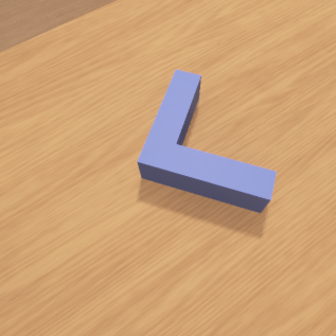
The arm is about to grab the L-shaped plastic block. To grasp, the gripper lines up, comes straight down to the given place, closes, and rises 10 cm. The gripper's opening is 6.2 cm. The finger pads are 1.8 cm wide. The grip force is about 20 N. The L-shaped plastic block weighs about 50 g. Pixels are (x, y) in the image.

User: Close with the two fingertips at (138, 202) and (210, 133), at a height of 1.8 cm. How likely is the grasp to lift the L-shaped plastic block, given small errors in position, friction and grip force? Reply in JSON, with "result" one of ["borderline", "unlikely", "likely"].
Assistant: {"result": "likely"}
